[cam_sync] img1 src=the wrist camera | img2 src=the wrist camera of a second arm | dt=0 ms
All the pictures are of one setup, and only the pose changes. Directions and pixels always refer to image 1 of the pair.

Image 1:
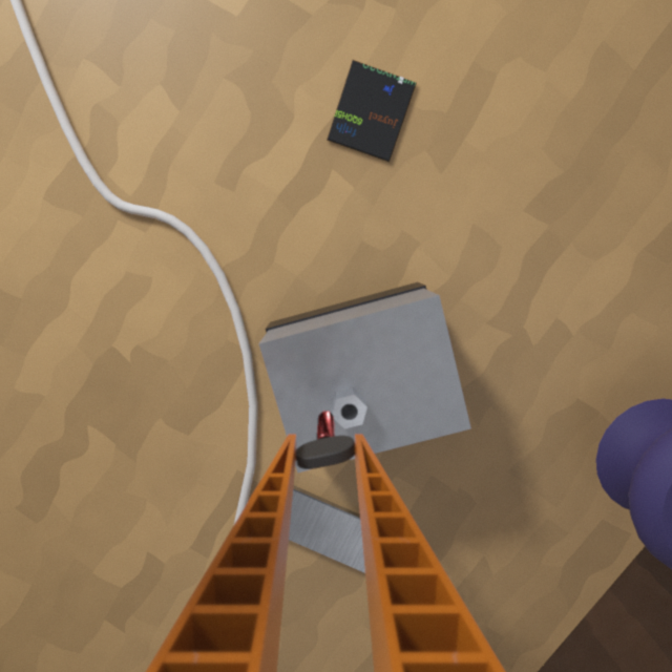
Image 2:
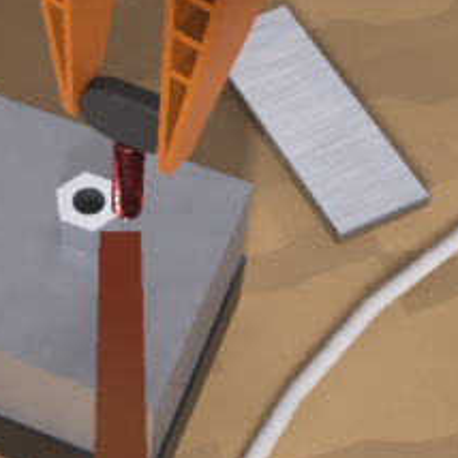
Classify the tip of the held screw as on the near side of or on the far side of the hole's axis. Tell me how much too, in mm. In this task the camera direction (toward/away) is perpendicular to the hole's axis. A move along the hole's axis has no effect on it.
0 mm
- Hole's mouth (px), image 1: [349, 411]
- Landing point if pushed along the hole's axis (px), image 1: [325, 413]

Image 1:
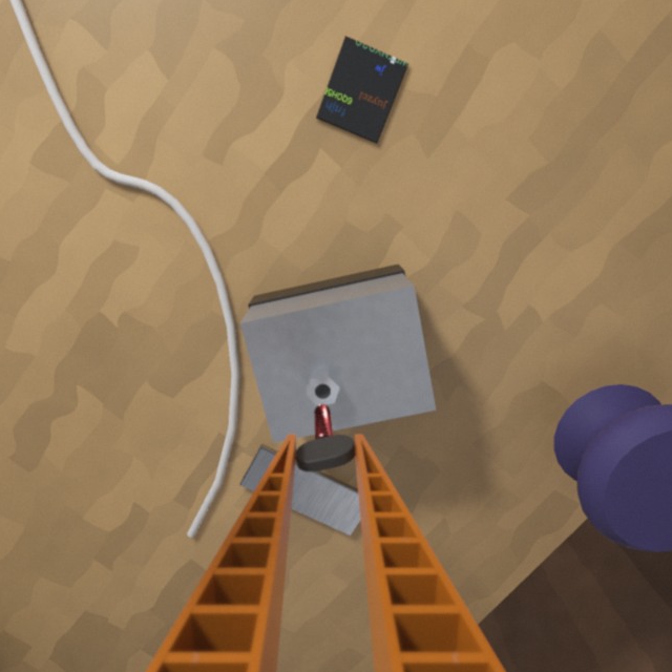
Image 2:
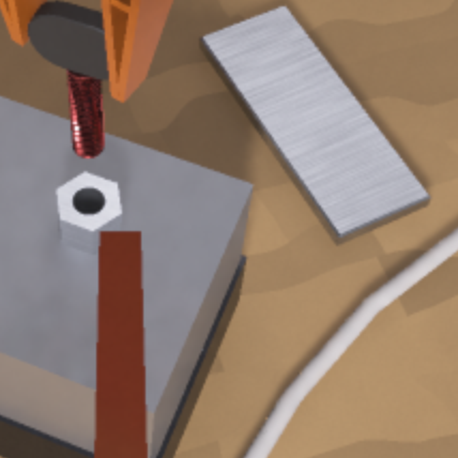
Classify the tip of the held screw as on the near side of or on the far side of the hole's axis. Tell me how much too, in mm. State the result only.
0 mm
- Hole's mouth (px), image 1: [322, 391]
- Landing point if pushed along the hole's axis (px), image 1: [322, 391]

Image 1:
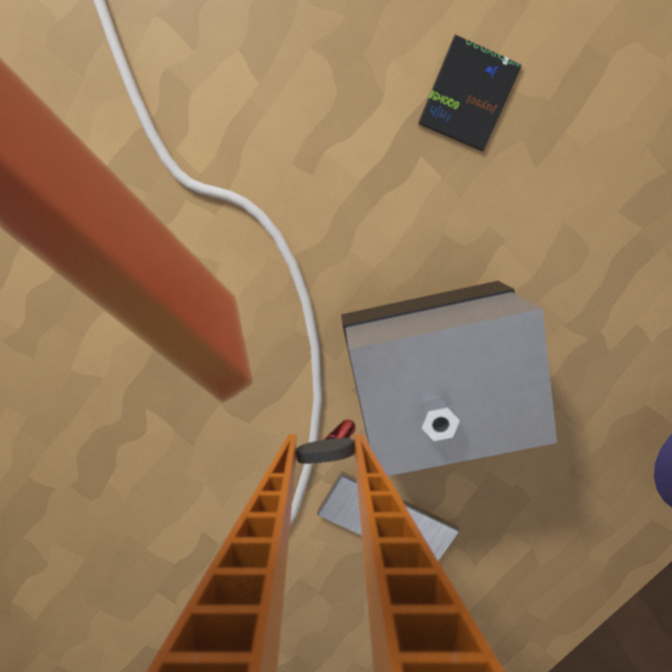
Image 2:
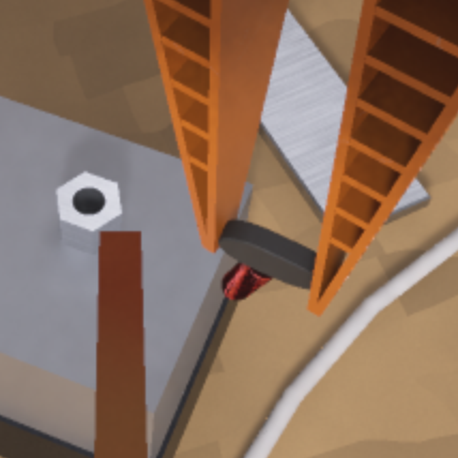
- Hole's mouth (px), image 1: [440, 424]
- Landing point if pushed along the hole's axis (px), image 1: [348, 425]
